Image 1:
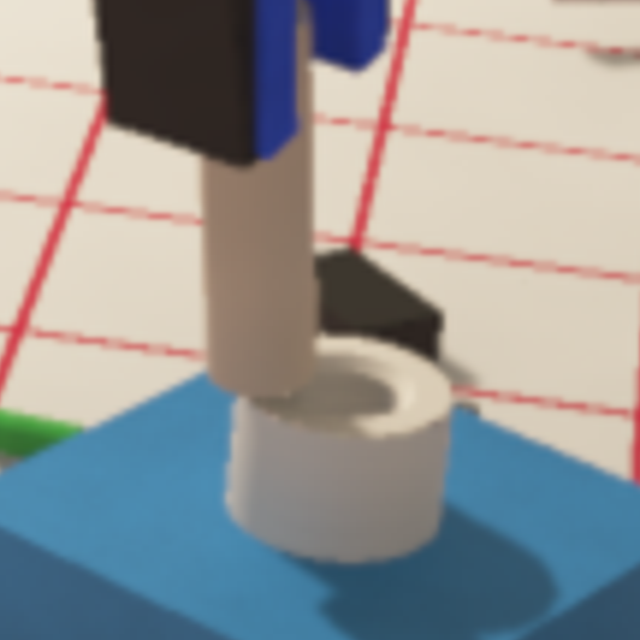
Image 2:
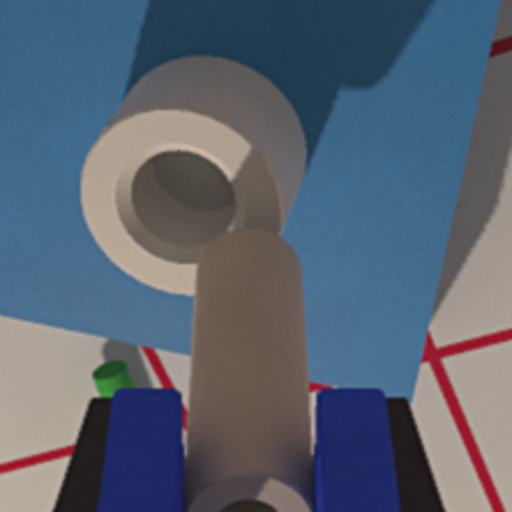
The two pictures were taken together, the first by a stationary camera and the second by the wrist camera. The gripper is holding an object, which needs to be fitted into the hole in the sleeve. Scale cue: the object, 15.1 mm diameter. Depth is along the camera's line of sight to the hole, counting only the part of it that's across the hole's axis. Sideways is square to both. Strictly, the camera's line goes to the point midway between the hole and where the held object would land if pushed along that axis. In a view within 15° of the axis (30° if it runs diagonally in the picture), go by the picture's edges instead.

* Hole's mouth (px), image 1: (346, 384)
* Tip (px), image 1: (260, 364)
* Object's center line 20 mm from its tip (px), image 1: (258, 244)
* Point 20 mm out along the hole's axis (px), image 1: (360, 253)
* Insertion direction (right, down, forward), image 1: [-0.06, 0.91, 0.41]
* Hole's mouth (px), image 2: (180, 205)
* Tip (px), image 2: (249, 275)
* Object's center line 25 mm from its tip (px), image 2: (249, 370)
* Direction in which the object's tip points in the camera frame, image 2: [0.00, -0.57, 0.82]
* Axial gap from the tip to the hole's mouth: 4.8 mm
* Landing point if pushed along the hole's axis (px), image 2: (255, 259)
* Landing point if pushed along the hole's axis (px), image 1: (257, 395)

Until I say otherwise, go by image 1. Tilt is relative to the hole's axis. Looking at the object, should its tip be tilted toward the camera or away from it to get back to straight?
toward

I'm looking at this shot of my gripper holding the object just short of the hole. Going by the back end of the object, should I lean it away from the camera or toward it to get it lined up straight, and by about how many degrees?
Away from the camera, 10°

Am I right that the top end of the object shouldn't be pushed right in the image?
No

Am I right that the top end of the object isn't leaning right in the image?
Yes

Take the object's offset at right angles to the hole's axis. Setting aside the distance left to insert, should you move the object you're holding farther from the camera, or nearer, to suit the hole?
Farther

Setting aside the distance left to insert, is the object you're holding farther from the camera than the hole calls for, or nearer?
Nearer

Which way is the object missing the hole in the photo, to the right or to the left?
It's missing it to the left.

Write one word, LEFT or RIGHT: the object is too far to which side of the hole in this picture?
LEFT
